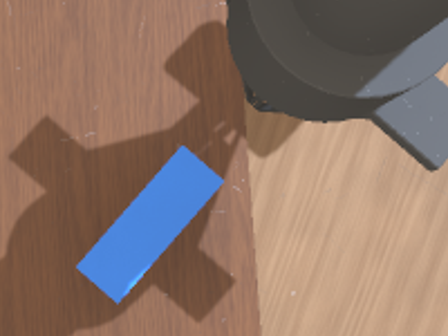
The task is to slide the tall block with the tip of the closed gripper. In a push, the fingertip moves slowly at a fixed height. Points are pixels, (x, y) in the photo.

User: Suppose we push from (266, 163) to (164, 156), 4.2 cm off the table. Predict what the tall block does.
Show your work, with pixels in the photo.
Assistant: In the photo, it goes mostly left.
The center of mass is at (146, 227).
The push's line passes above the center of mass.
Pushing left, above the center of mass, turns it counterclockwise.
Answer: It slides, and turns counterclockwise by about 10° (seen from above).
